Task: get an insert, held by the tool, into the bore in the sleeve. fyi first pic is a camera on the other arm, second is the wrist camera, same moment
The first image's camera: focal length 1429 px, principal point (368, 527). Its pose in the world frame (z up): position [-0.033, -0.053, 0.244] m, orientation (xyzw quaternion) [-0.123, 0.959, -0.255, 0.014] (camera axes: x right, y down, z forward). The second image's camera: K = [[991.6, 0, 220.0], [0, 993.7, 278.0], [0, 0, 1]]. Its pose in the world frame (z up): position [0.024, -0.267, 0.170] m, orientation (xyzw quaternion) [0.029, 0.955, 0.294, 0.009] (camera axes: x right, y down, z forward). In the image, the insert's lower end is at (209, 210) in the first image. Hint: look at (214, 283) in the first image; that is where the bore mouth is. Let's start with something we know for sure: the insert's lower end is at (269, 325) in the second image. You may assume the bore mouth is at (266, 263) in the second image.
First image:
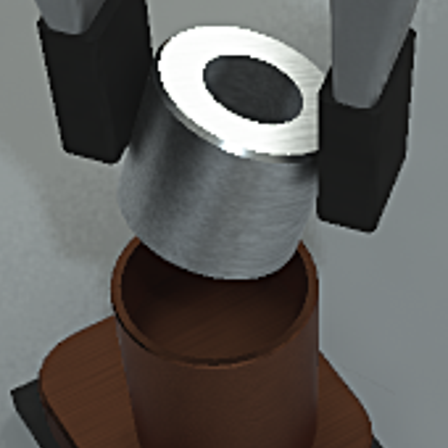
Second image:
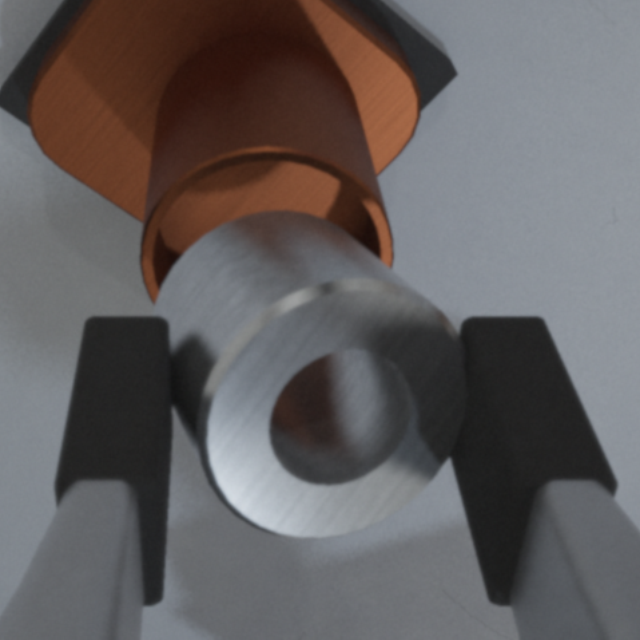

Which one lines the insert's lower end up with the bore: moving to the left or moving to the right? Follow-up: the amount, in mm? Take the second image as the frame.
0.3 mm right

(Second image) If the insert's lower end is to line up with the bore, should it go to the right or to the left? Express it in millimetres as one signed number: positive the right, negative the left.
0.3

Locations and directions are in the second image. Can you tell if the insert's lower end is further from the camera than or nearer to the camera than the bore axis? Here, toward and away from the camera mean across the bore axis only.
Nearer

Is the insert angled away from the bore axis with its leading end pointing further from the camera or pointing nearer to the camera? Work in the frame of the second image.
Further

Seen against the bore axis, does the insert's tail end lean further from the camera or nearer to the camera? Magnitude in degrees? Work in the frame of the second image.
12° nearer

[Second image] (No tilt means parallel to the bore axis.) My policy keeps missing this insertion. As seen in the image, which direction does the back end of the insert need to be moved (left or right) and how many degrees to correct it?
Left, 16 degrees

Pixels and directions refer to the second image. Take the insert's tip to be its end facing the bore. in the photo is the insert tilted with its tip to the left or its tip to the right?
left
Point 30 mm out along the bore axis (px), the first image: (202, 151)
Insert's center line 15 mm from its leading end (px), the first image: (236, 135)
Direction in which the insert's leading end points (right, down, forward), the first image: [-0.35, 0.57, 0.74]
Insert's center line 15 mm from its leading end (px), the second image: (311, 380)
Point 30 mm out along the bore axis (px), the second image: (277, 414)
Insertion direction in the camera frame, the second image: [0.00, -0.56, 0.83]
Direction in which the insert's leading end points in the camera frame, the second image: [-0.26, -0.35, 0.90]
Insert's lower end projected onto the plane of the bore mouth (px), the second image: (264, 254)
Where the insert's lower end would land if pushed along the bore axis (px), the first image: (215, 276)
